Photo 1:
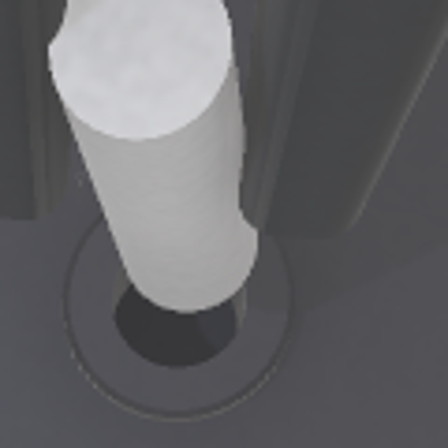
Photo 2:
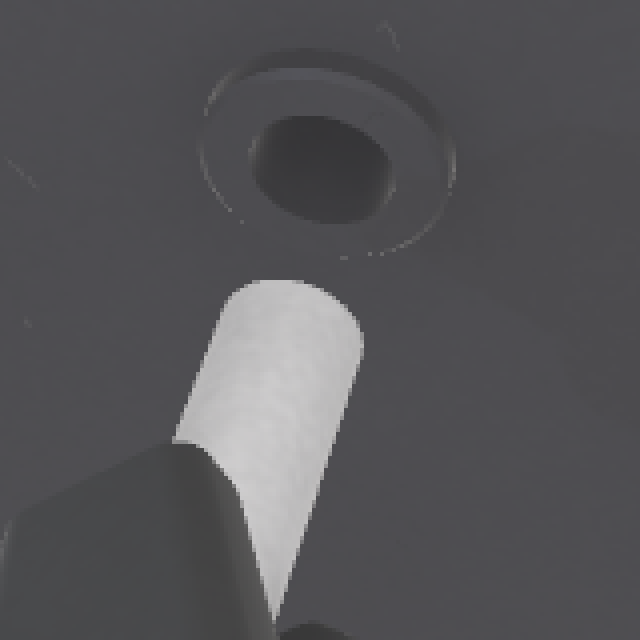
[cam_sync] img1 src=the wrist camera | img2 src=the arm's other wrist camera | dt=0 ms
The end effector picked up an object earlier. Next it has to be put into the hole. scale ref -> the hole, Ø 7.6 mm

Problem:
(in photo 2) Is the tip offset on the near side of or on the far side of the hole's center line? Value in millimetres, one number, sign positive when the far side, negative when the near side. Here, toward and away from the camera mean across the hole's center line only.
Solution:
-0.6
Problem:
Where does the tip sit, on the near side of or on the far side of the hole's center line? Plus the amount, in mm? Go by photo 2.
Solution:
near side, 0.6 mm
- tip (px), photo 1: (189, 242)
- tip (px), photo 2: (291, 334)
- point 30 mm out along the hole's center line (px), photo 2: (179, 638)
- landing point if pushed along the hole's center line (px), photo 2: (341, 168)
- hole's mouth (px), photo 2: (321, 170)
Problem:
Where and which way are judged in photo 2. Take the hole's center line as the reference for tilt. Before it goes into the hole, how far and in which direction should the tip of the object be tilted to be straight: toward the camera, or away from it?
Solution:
4° toward the camera
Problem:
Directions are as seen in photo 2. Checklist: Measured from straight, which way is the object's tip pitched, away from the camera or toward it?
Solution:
The tip is pitched 4° away from the camera.
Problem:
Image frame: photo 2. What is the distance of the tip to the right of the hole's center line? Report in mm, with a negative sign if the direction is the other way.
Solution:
0.9
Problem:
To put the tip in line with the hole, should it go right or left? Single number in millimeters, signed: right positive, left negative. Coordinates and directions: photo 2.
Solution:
-0.9
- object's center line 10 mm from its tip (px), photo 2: (240, 480)
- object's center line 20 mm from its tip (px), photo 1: (165, 148)
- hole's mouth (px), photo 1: (178, 299)
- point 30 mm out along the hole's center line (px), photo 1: (193, 193)
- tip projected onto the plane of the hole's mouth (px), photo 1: (183, 280)
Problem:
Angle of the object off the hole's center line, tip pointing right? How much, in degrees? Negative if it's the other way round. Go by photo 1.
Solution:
4
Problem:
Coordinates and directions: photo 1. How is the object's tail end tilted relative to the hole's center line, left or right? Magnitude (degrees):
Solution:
left, 4 degrees
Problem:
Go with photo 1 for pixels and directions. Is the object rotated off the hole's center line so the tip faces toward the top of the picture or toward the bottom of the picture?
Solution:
down
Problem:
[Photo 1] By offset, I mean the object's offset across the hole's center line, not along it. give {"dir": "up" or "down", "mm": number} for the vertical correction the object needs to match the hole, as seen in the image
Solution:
{"dir": "down", "mm": 1.1}
